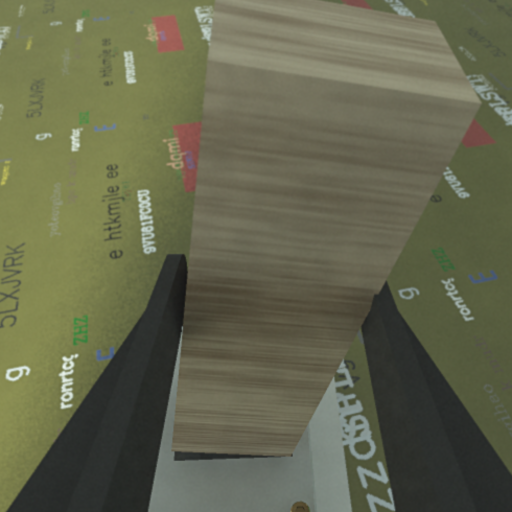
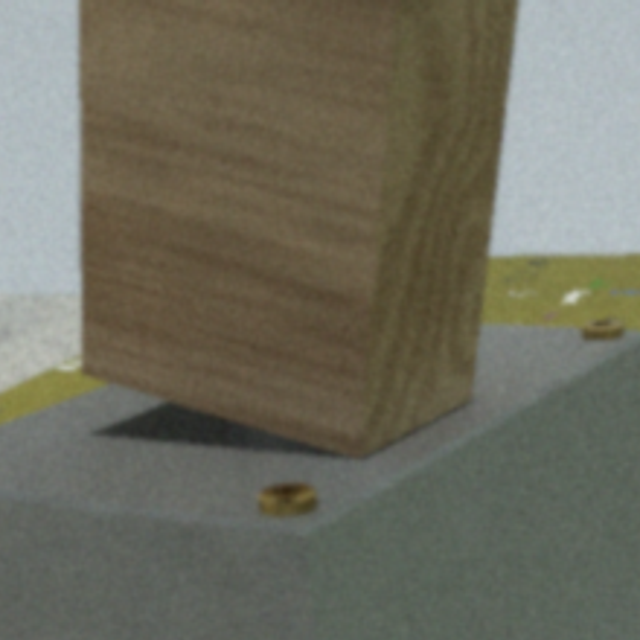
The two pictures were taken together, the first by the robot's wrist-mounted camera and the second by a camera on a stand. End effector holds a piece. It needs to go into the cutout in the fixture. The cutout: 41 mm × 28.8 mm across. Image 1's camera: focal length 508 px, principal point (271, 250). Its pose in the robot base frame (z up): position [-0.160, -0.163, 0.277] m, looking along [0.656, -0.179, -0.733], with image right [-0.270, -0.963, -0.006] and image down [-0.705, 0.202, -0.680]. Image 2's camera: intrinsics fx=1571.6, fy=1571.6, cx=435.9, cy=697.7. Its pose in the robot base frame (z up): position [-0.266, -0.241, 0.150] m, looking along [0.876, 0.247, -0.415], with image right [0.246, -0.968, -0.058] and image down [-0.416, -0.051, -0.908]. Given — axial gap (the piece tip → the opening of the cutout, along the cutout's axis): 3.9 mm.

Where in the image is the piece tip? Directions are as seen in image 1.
(233, 413)
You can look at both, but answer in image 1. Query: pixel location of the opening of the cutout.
(234, 418)
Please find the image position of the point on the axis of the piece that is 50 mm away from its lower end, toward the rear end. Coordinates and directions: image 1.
(254, 337)
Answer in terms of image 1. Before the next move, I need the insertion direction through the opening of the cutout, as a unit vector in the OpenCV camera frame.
[0.01, 0.68, 0.73]
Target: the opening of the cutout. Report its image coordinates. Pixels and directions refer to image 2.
(283, 417)
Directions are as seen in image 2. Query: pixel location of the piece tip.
(280, 387)
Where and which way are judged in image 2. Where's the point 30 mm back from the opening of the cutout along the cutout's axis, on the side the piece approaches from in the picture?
(259, 173)
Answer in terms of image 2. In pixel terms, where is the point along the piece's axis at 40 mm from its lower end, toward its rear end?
(299, 53)
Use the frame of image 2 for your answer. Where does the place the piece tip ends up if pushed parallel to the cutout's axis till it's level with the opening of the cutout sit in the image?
(283, 417)
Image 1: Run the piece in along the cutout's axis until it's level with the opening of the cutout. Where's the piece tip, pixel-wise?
(233, 418)
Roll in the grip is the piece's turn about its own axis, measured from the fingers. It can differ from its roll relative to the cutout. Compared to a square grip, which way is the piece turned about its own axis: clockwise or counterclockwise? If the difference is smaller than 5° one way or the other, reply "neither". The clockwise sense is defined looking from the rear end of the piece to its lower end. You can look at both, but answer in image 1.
neither
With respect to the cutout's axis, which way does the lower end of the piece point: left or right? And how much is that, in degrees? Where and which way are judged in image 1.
left, 10°
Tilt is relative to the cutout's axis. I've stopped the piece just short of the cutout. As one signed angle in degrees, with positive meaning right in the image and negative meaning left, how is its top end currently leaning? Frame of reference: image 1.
10°
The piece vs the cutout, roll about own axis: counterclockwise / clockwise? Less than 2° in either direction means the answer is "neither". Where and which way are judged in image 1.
neither
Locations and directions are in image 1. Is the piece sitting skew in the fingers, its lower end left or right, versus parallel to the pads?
left
